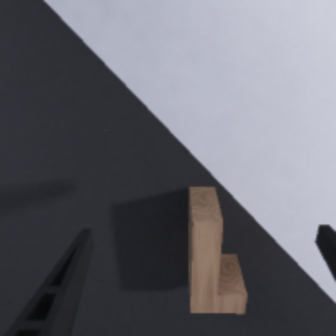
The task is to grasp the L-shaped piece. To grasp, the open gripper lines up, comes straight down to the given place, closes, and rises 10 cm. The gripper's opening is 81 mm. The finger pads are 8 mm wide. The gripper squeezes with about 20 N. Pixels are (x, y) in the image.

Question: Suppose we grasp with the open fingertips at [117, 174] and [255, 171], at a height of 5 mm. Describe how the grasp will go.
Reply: The fingers miss it, and close on air.
